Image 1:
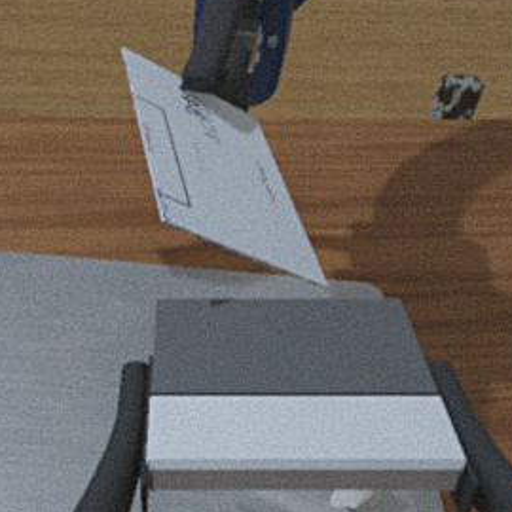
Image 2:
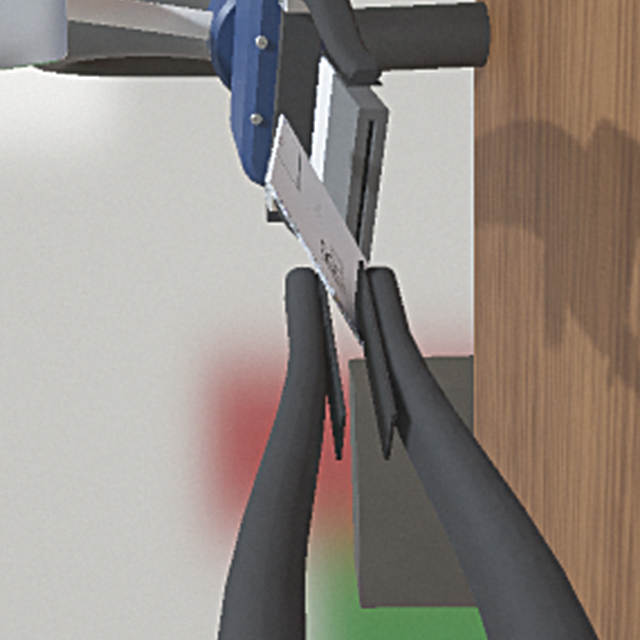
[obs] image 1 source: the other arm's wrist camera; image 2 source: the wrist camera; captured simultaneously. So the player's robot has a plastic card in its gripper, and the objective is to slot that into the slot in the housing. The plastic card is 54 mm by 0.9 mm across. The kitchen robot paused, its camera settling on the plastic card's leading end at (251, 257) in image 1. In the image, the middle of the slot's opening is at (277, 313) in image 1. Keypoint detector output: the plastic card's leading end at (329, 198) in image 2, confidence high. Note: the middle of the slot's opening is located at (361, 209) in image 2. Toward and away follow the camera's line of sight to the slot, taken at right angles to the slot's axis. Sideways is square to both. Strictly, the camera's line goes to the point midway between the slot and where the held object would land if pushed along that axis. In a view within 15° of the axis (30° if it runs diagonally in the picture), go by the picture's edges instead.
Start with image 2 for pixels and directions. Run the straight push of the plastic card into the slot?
No. Swing the plastic card's rear end 4° to the right and 14° away from the viewer, pivoting on its tip. Roll it 33° clockwise, as seen from its rear end. Move the plastic card 6.8 mm to the right and 12.1 mm away from the viewer. Then guide it straight in.
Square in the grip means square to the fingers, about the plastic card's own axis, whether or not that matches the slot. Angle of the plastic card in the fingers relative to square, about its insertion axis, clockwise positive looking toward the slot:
-30°
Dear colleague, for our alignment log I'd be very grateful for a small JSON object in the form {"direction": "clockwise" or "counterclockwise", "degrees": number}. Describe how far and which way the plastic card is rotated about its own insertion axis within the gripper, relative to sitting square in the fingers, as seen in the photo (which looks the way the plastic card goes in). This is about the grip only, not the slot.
{"direction": "counterclockwise", "degrees": 30}
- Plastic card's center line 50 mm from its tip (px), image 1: (213, 146)
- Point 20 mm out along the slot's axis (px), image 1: (270, 271)
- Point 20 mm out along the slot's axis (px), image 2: (378, 239)
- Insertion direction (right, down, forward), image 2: [-0.10, -0.41, 0.91]
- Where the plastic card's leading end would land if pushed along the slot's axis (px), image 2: (323, 187)
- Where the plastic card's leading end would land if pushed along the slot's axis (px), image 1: (253, 273)
